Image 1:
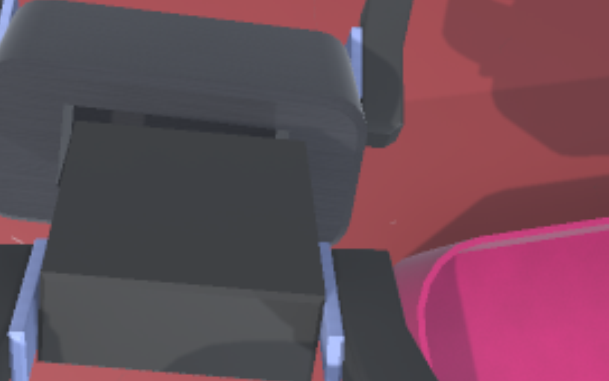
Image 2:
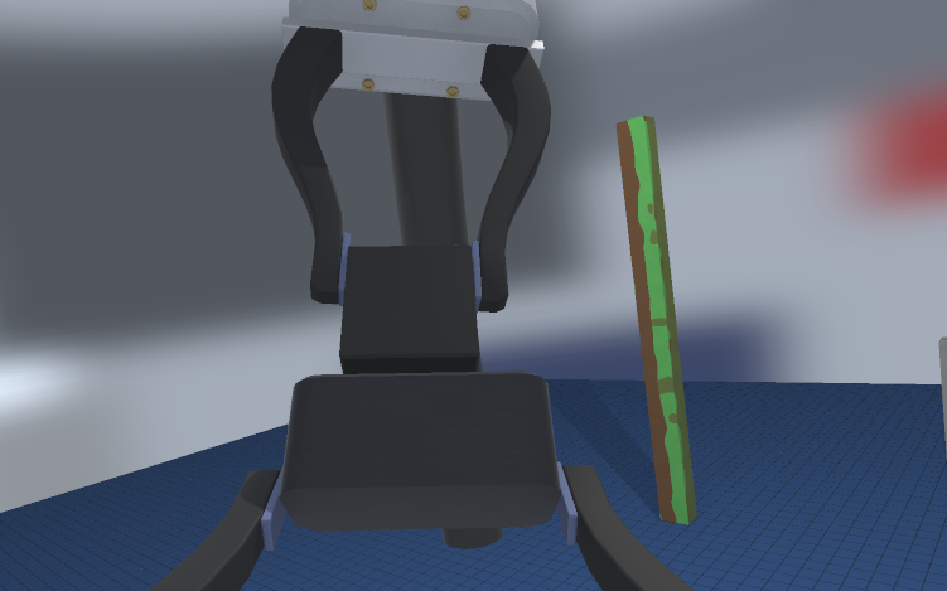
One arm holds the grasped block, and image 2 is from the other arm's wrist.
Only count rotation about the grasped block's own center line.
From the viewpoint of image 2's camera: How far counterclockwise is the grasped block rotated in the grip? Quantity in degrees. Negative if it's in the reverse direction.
5
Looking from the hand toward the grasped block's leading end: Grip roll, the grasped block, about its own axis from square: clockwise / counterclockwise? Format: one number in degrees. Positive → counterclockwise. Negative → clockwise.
-5
